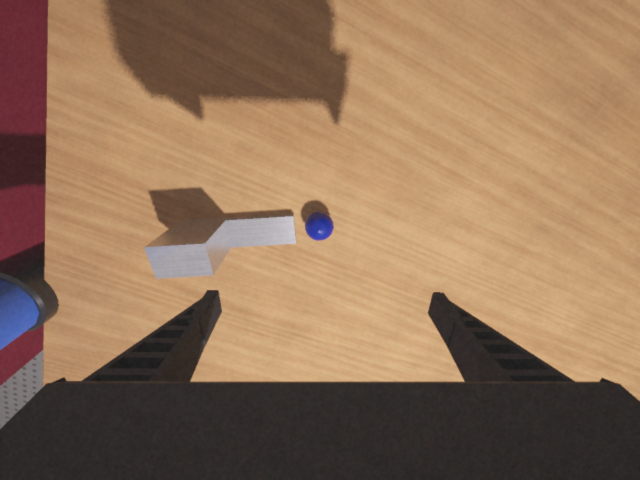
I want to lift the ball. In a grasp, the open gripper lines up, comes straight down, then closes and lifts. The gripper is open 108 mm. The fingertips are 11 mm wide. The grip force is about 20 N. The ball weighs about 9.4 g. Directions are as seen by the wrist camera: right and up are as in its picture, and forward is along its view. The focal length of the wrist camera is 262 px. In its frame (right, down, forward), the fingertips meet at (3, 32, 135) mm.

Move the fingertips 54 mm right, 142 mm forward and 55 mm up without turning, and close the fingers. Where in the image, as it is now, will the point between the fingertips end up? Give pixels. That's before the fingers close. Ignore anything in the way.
(374, 218)

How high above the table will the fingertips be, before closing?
17 mm

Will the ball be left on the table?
Yes
